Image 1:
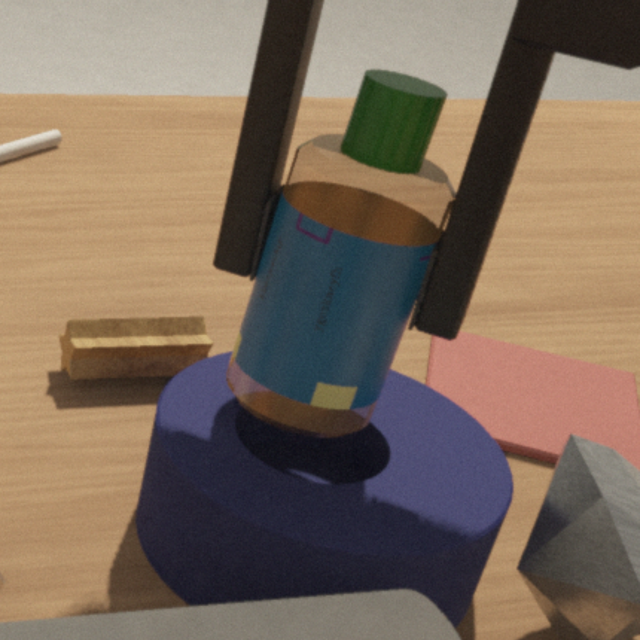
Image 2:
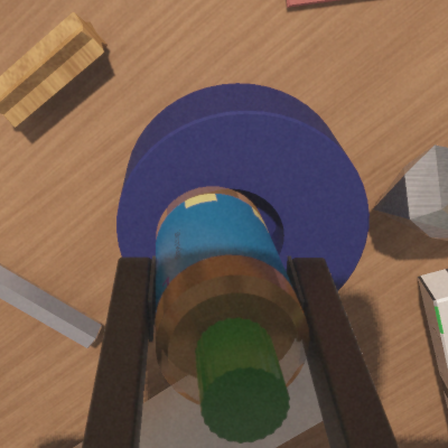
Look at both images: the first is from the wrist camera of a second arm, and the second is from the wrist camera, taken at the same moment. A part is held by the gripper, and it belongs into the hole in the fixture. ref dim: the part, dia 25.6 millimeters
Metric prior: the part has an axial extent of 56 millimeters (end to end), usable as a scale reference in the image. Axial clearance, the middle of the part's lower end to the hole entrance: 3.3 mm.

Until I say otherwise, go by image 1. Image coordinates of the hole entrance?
(312, 437)
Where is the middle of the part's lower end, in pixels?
(294, 404)
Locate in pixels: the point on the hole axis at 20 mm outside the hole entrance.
(341, 335)
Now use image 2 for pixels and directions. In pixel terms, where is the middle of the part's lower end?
(210, 234)
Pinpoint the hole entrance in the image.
(229, 238)
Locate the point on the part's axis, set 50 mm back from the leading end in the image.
(239, 376)
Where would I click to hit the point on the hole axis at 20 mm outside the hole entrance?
(235, 288)
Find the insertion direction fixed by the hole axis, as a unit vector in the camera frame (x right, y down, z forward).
[0.00, -0.35, 0.94]
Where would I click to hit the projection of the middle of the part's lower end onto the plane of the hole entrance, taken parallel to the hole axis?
(209, 227)
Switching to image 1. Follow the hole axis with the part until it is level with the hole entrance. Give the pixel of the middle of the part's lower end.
(290, 419)
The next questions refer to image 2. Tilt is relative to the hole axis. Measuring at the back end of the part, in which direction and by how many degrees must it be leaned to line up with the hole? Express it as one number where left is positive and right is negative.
+3.4°
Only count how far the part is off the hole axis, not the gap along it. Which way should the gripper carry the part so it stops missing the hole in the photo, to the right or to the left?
It should carry it to the right.
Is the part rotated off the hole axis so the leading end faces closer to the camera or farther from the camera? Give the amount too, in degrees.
farther, 5.6 degrees
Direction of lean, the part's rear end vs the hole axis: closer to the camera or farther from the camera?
closer
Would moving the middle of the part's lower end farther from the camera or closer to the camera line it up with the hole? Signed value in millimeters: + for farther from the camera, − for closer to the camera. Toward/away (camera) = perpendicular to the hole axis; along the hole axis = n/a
3.5
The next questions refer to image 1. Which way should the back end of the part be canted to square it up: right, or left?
It should be canted left.
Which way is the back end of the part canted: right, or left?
It's canted right.
